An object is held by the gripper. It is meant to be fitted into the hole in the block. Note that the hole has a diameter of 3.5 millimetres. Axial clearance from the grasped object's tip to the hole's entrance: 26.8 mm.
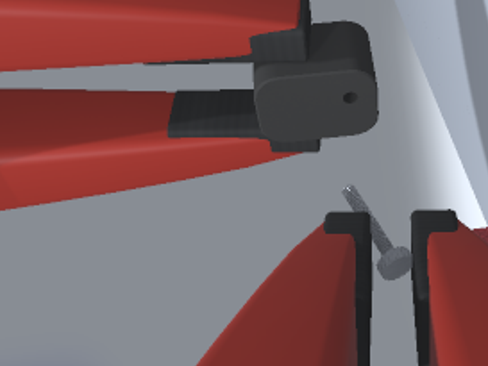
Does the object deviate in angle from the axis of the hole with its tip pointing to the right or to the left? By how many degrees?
21° left

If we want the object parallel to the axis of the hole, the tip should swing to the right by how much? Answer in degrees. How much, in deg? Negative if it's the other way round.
21

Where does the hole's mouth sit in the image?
(350, 97)

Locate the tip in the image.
(347, 189)

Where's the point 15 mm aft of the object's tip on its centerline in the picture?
(381, 241)

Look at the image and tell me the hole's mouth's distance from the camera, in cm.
18.0 cm

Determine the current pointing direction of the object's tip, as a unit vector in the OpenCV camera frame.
[-0.47, -0.71, 0.53]

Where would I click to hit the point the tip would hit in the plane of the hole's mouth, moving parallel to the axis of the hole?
(336, 99)

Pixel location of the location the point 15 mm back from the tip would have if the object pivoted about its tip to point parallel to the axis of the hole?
(355, 247)

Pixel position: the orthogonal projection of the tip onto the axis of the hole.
(363, 187)
